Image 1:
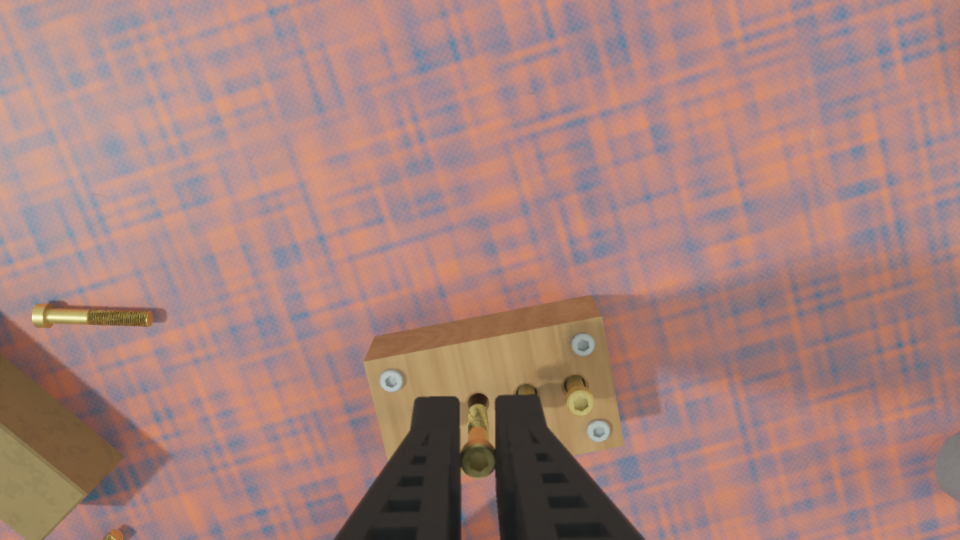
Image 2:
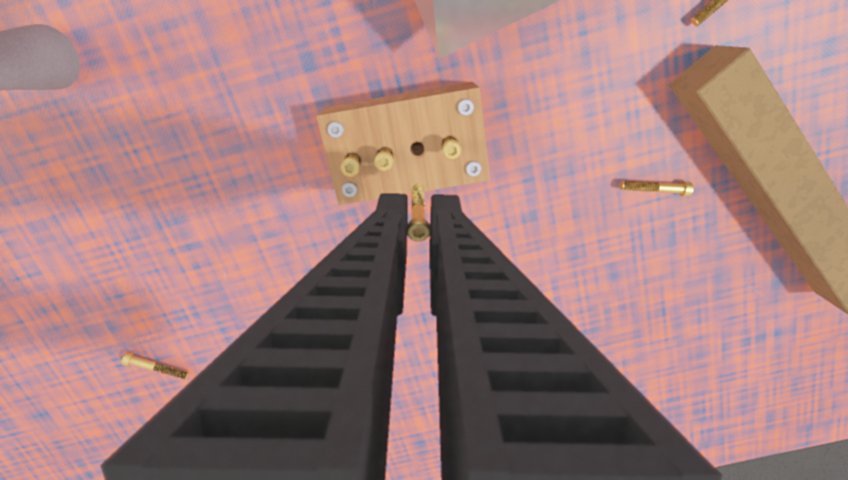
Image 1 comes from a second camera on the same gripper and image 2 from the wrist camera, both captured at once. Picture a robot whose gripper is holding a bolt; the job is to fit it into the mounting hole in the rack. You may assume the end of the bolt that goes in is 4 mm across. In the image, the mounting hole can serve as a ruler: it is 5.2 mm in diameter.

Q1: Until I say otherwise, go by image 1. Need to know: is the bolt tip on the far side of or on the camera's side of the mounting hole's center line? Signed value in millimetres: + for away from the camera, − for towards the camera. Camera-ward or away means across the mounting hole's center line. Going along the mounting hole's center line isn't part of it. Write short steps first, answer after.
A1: Image 1: leading end at [478, 413], mounting hole at [478, 404]
Image 2: leading end at [417, 189], mounting hole at [417, 149]
Let g be the gap along the axis, d the offset away from image 1's camera, and s the offset to the right in image 1
s ≈ -0.1 mm
In image 1 it looks 1.8 mm out along the axis: 0.39 g + 0.92 d = 1.8
In image 2 it looks 12.3 mm out along the axis: 0.23 g - 0.97 d - 0.12 s = 12.3
Solving: g = 22.1 mm, d = -7.4 mm
So: -7.4
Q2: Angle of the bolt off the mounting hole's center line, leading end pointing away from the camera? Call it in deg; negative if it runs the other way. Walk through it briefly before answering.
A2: Leading end at [478, 413]
20 mm back along its center line: [478, 445]
If it were straight, that would be at [477, 458]
The difference has a component of 12.0 px towards the camera
At about 5.14 px/mm, that's 12.0 / 5.14 = 2.3 mm
Its rear end leans asin(2.3 / 20) = 7° that way, so its leading end points away from the camera
So: +7
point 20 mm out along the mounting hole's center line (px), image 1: [478, 441]
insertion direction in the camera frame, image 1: [0.00, -0.22, 0.97]
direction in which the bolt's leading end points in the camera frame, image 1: [0.00, -0.11, 0.99]
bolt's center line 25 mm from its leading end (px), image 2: [418, 226]
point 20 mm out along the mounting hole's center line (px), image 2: [418, 164]
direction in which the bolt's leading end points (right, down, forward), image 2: [-0.02, -0.50, 0.86]
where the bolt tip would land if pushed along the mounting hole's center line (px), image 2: [416, 170]
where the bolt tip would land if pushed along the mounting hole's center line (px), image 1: [478, 374]
